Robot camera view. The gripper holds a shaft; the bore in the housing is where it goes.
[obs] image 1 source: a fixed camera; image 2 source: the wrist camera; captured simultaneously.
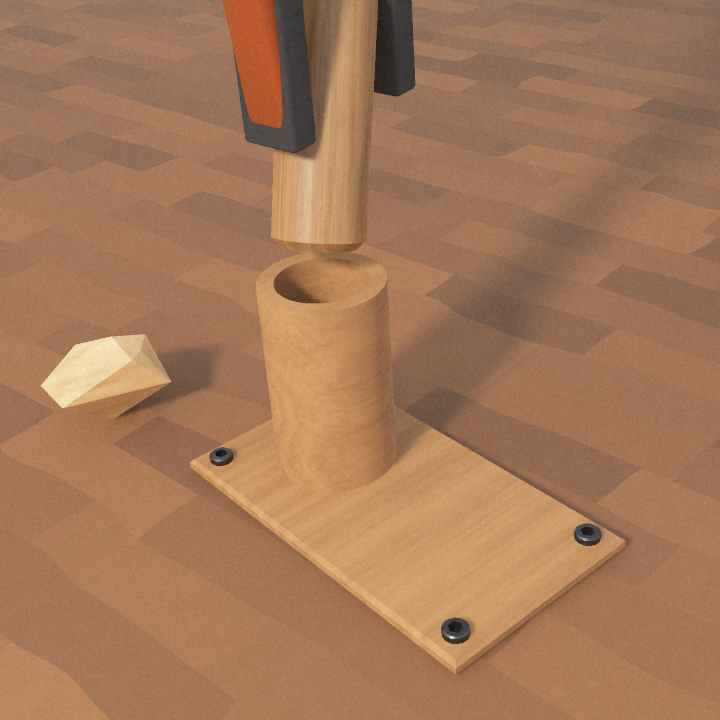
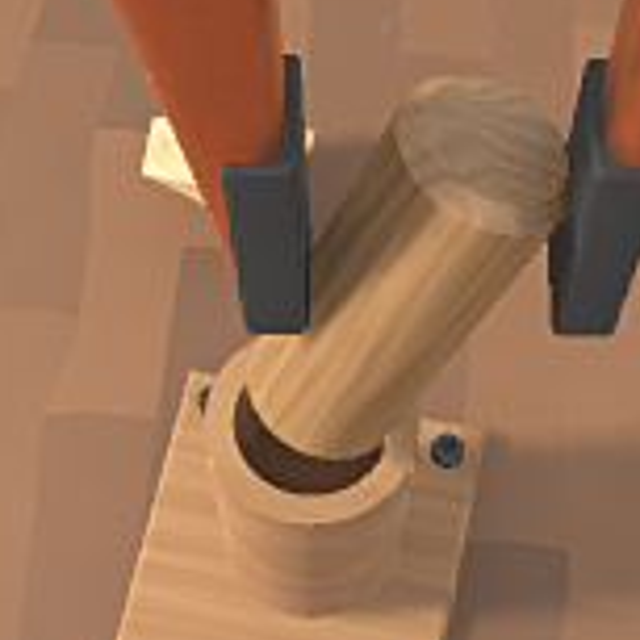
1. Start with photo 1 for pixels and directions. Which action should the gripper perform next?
Tilt the shaft's rear end 7° to the left and 19° toward the viewer, pivoting on its leading end. Shift the shaft 1.0 mm toward the viewer. Then guide it straight in.
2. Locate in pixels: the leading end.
(318, 247)
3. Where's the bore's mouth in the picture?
(321, 280)
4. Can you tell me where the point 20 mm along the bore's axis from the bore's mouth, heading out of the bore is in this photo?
(313, 192)
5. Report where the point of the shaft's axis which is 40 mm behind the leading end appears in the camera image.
(326, 48)
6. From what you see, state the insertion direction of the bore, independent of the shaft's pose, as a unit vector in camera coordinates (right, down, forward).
[0.06, 0.85, 0.53]
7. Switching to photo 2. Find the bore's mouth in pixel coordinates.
(312, 421)
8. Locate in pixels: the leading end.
(317, 394)
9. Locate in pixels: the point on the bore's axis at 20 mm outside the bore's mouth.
(312, 355)
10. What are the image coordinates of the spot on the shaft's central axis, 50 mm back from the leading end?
(487, 154)
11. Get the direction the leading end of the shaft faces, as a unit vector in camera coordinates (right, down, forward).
[-0.37, 0.47, 0.80]
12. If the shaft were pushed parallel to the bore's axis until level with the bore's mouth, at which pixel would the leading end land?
(317, 416)
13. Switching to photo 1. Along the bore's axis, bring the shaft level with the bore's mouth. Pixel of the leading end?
(321, 278)
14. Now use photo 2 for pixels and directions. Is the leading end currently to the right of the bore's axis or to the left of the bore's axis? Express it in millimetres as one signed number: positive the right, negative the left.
0.7
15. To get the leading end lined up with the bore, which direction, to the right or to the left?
left
